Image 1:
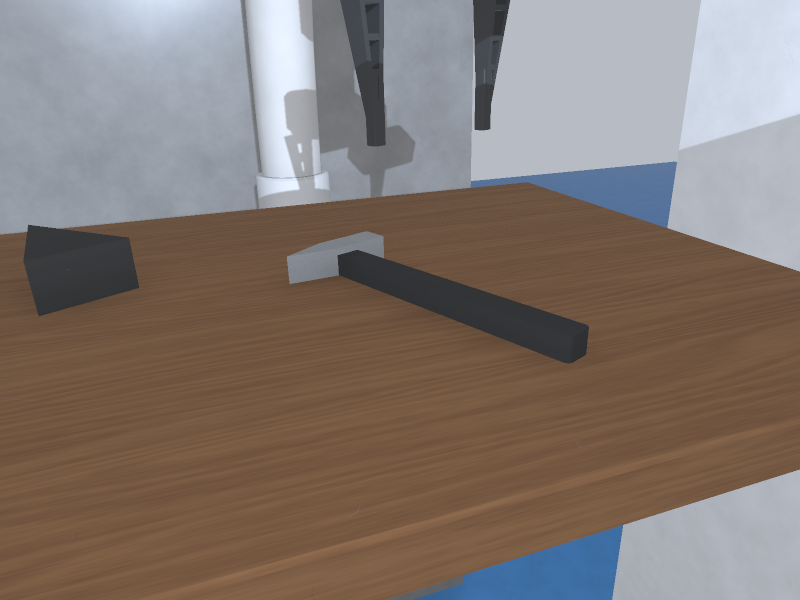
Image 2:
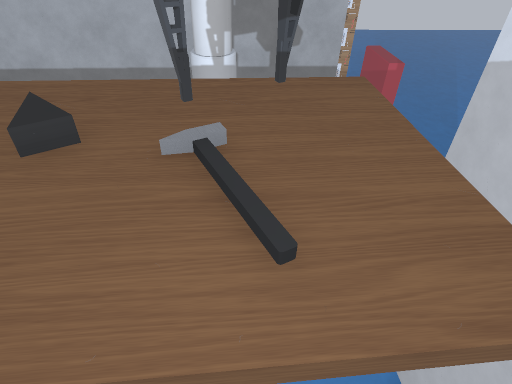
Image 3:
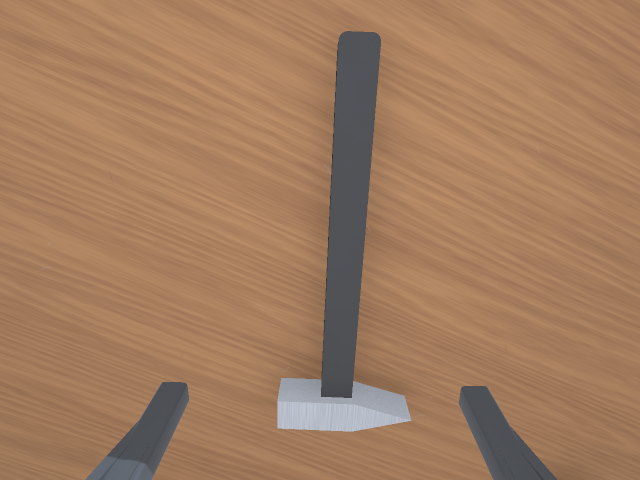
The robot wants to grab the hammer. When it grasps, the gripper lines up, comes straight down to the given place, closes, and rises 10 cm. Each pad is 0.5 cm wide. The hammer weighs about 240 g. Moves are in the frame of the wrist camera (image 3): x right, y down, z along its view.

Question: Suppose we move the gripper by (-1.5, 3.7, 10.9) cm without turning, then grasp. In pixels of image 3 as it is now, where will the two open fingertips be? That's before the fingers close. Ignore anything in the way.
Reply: (226, 379) and (366, 381)

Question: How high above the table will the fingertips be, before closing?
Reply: 1.2 cm

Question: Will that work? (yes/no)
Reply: yes
